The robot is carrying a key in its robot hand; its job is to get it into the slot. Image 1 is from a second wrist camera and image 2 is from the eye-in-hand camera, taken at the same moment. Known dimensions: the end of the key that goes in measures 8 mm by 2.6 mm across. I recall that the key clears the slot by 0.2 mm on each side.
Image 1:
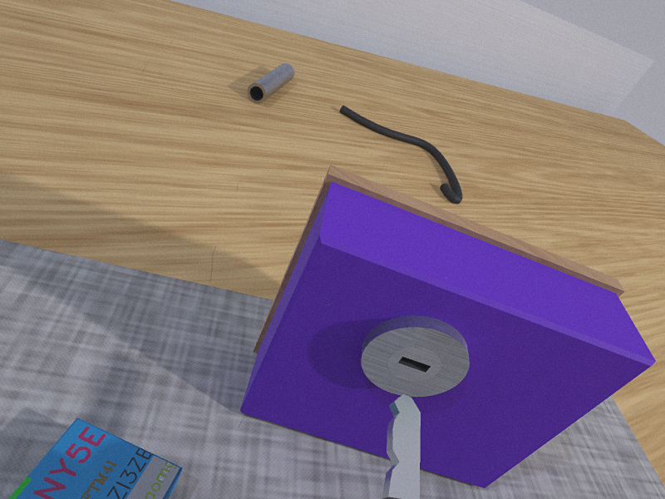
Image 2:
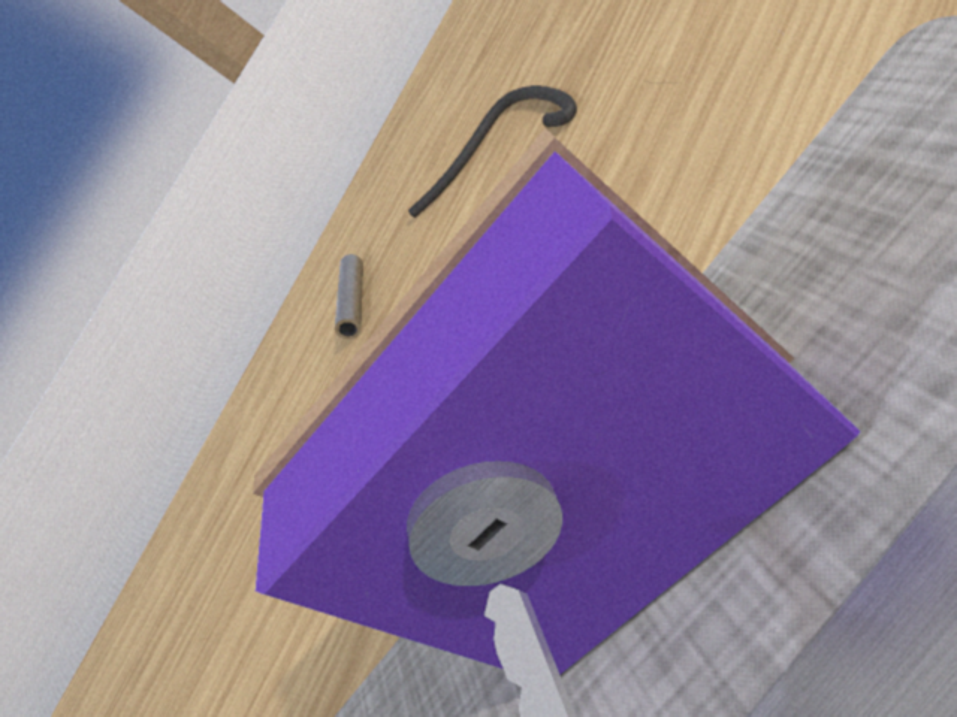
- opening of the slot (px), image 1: [414, 364]
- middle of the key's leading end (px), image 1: [404, 397]
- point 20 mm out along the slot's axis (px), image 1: [417, 433]
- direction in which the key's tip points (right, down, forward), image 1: [0.15, -0.68, 0.71]
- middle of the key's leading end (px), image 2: [499, 590]
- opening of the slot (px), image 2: [487, 534]
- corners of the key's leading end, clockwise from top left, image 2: [490, 592], [500, 584], [509, 588], [498, 595]
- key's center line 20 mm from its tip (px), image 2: [541, 704]
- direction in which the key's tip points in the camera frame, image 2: [-0.29, -0.60, 0.74]
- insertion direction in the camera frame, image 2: [-0.20, -0.55, 0.81]
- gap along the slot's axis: 10.0 mm
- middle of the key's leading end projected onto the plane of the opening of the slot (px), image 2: [487, 545]
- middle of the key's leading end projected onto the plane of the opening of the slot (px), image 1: [403, 366]
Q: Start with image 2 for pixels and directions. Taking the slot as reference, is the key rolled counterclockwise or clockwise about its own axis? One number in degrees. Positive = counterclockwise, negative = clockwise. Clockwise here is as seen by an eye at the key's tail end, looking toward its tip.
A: -7.7
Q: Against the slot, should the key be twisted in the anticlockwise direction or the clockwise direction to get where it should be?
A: anticlockwise
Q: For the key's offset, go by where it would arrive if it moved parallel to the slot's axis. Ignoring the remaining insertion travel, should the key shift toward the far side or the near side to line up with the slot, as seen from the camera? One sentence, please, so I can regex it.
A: It should shift toward the near side.
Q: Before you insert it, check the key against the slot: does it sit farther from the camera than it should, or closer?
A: Farther
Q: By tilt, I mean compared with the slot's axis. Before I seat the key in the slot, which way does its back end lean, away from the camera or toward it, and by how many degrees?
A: Away from the camera, by 5.7 degrees.
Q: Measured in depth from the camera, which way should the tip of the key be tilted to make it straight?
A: Away from the camera
